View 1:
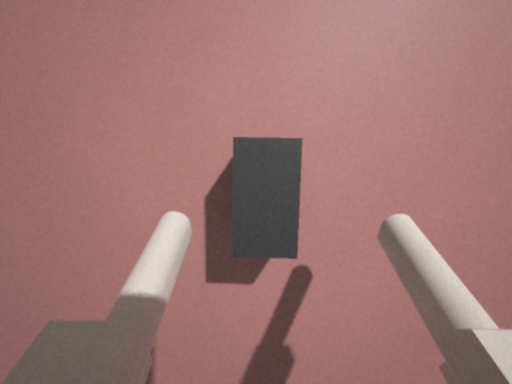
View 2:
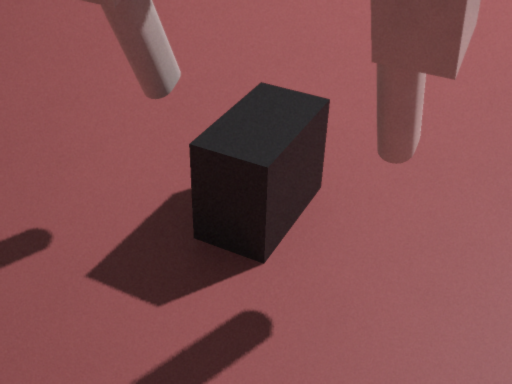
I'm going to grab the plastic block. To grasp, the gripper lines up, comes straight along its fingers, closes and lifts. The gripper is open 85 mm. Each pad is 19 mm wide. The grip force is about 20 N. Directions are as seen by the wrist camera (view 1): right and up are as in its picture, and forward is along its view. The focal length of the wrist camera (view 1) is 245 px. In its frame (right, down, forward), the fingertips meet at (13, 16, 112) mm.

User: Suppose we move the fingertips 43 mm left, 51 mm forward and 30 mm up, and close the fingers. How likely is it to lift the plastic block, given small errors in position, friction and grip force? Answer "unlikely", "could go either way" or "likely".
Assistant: unlikely

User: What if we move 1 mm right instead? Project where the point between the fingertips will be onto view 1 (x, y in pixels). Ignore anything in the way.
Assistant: (287, 226)

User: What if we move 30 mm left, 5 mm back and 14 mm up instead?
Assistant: (216, 196)

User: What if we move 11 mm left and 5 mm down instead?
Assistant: (261, 237)

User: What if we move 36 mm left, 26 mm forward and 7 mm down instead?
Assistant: (215, 232)
